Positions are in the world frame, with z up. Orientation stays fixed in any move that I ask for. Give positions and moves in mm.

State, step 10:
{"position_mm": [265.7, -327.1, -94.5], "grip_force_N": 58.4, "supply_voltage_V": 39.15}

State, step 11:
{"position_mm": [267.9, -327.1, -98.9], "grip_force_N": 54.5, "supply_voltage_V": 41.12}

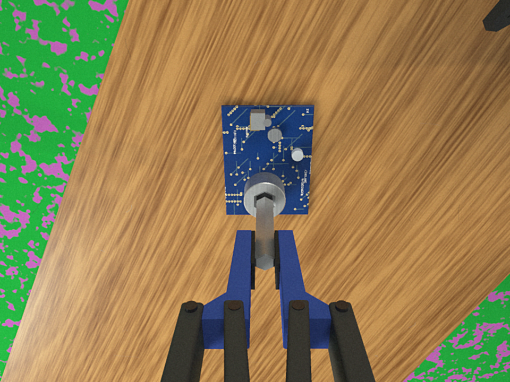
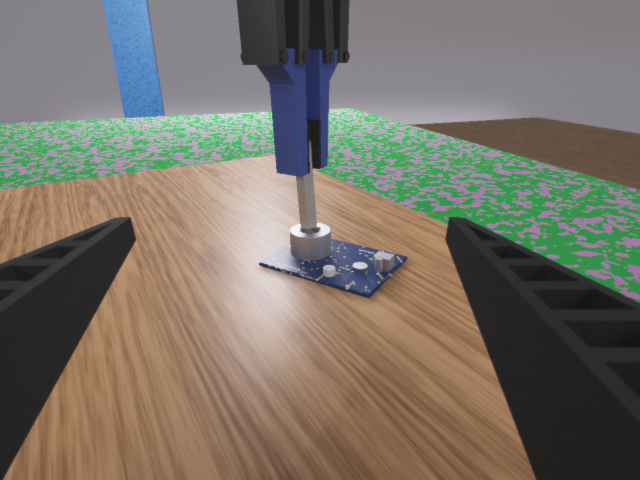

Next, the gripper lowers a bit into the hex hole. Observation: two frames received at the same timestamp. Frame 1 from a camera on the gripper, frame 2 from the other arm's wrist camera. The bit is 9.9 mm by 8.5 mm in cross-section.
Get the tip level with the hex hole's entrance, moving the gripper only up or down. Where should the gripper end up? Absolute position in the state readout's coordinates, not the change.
[267.9, -327.1, -100.3]

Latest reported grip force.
54.5 N

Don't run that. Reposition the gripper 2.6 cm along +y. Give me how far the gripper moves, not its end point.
[0.0, 26.0, 0.0]
